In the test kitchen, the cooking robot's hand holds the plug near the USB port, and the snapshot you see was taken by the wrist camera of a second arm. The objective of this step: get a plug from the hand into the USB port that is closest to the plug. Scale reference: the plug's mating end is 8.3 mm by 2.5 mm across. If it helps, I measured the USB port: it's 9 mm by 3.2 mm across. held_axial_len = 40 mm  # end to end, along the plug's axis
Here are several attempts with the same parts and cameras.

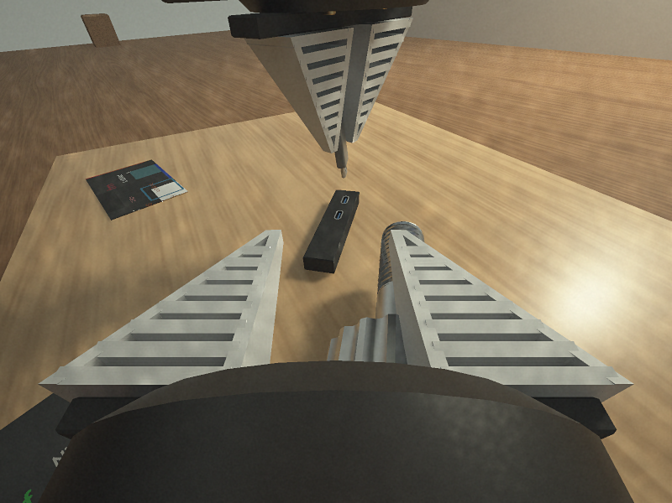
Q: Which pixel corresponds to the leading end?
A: (344, 174)

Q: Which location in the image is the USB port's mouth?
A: (338, 214)

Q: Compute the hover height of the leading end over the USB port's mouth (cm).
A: 2.59

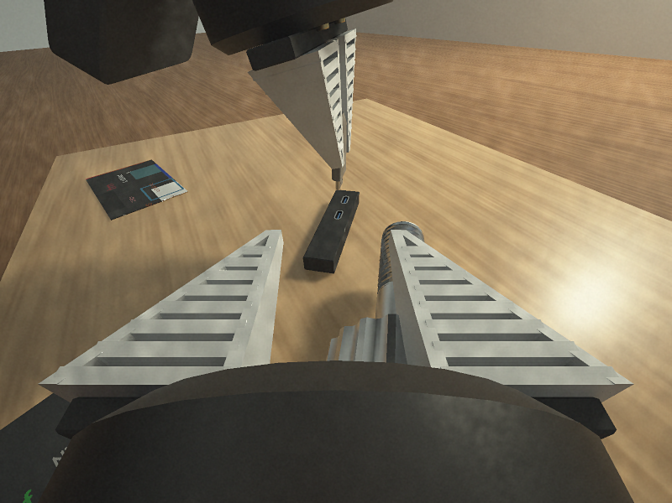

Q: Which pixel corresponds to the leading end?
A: (339, 185)

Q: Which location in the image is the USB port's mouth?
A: (338, 214)

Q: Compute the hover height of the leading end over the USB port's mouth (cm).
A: 2.07
